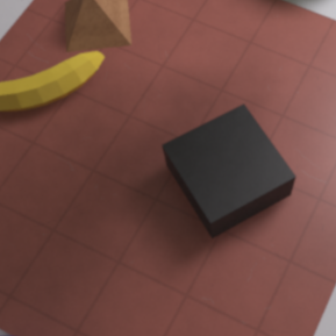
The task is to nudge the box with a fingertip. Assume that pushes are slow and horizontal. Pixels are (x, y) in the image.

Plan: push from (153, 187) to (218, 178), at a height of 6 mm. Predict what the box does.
It slides along with almost no turn.

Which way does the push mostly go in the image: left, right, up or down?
right
